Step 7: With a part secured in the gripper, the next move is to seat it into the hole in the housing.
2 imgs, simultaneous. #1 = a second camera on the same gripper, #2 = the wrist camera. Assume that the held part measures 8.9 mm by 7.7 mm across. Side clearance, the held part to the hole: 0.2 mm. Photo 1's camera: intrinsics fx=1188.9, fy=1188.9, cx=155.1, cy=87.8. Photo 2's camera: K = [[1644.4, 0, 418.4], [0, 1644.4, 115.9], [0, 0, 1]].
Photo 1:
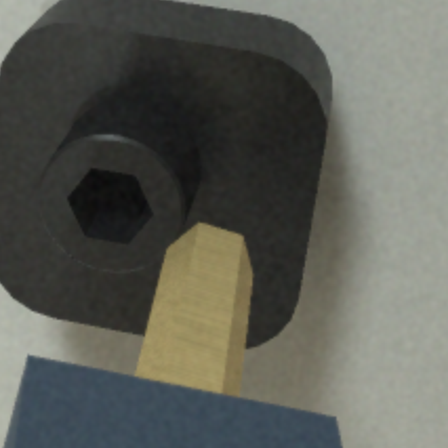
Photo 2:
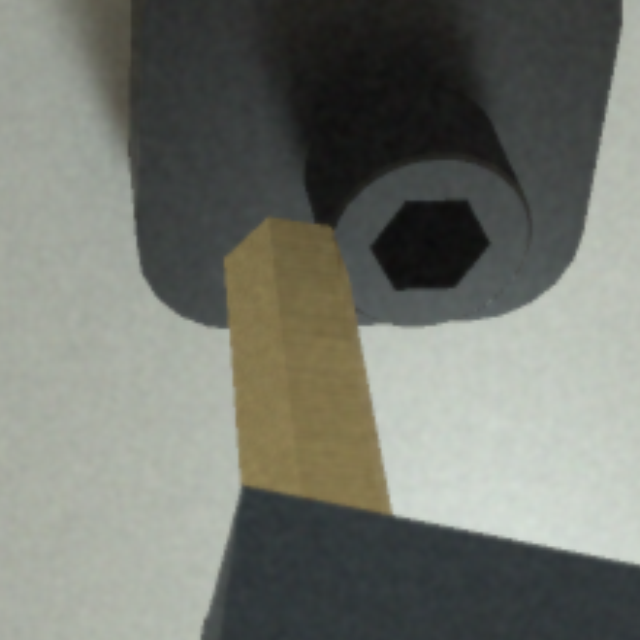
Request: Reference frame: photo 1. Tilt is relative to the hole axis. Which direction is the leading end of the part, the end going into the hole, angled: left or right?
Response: left
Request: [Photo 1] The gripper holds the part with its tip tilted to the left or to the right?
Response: The tip is tilted to the left.
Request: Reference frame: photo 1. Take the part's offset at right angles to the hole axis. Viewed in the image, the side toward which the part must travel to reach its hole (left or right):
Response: Left
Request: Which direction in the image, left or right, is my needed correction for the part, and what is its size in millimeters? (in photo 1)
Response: Left, 11.5 mm
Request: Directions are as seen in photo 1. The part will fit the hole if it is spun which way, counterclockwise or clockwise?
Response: counterclockwise
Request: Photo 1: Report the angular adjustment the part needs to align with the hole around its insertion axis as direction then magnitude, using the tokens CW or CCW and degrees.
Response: CCW 9.5
